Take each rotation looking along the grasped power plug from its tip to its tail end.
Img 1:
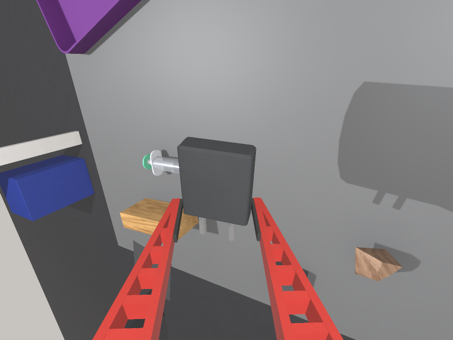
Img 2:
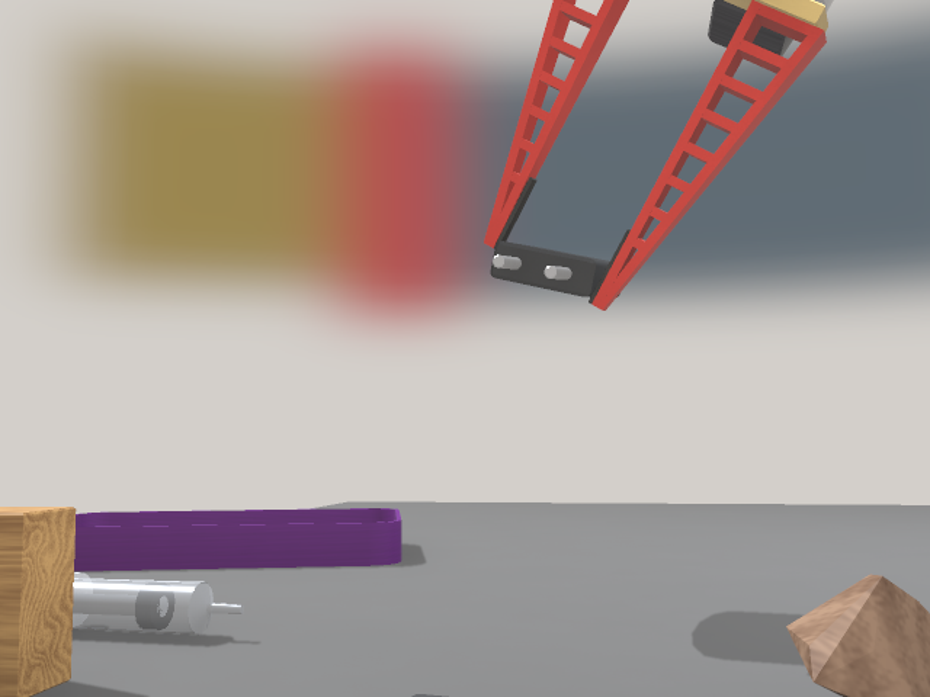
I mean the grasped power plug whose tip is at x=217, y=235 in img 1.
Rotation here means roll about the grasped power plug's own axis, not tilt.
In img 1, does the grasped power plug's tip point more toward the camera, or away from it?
Away
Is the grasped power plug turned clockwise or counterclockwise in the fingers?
Counterclockwise
